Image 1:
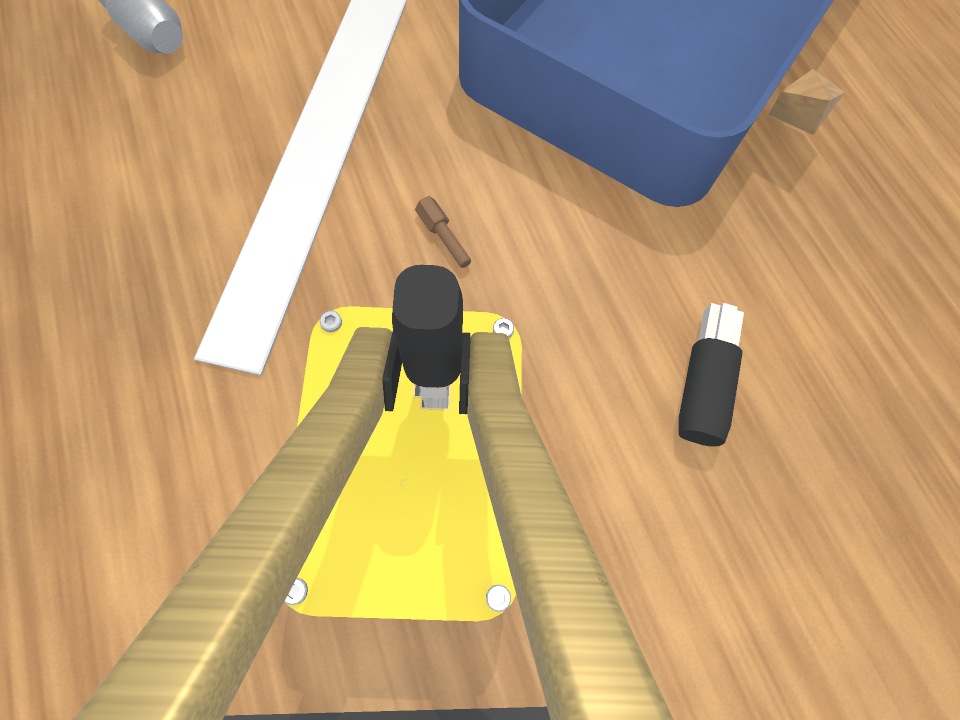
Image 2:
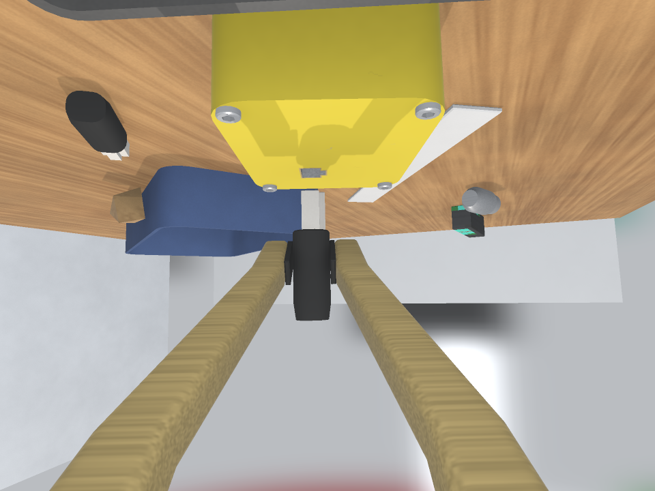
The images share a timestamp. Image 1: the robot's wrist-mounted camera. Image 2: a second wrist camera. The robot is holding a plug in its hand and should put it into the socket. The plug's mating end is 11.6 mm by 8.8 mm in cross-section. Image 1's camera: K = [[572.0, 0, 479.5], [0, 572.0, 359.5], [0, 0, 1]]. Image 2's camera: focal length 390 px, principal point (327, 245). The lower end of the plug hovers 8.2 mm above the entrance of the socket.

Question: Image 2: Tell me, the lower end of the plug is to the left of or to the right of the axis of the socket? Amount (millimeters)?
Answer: 0 mm
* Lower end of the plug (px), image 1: (435, 377)
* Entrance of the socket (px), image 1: (436, 387)
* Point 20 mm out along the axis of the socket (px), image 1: (433, 362)
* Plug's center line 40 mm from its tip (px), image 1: (428, 314)
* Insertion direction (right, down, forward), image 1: [-0.03, 0.35, 0.94]
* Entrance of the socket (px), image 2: (310, 173)
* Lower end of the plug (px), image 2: (310, 193)
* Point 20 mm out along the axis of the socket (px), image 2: (311, 223)
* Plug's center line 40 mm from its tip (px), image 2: (312, 297)
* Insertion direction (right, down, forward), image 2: [-0.02, -0.99, 0.11]
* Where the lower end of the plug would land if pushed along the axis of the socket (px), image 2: (310, 173)
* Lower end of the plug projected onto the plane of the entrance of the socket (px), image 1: (436, 387)
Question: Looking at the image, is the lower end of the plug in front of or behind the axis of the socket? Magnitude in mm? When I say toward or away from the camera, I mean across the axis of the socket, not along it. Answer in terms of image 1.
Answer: 0 mm
